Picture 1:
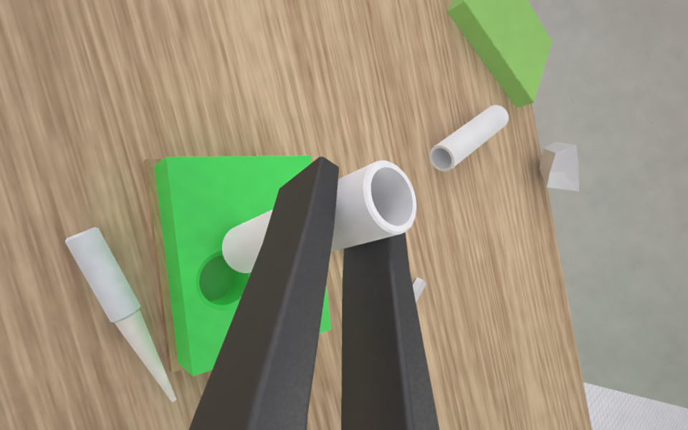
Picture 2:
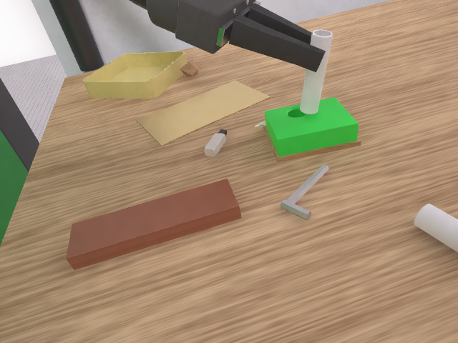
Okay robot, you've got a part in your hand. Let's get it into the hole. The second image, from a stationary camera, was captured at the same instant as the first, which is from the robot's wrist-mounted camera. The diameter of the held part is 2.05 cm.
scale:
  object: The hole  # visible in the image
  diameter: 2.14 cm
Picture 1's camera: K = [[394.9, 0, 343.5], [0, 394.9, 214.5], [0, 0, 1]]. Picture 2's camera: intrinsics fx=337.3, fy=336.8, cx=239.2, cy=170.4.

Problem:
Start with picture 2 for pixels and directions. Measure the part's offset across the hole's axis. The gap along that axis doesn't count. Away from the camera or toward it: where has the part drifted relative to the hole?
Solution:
Toward it
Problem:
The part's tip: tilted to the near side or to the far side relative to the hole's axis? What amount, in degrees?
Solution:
far side, 3 degrees
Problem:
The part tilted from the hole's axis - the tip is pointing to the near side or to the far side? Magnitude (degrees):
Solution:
far side, 3 degrees
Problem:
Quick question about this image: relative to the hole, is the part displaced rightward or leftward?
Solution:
It's displaced rightward.
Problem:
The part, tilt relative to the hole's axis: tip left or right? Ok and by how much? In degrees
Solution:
left, 10 degrees
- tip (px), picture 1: (245, 248)
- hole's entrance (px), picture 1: (226, 280)
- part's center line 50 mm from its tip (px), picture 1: (314, 224)
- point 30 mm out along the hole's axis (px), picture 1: (256, 285)
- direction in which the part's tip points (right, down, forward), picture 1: [-0.64, 0.23, 0.73]
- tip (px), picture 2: (308, 109)
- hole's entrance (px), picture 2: (296, 112)
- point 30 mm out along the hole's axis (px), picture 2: (295, 88)
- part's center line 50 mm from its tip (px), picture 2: (316, 67)
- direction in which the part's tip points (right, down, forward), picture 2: [-0.02, 0.75, 0.66]
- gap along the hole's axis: 4.7 mm
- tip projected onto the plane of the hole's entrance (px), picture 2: (308, 113)
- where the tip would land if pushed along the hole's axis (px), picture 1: (240, 248)
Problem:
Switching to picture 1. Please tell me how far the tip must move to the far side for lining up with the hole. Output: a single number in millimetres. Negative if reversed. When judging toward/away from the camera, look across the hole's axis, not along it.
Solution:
-4.6
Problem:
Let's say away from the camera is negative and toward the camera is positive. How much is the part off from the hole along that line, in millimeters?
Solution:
-4.6 mm
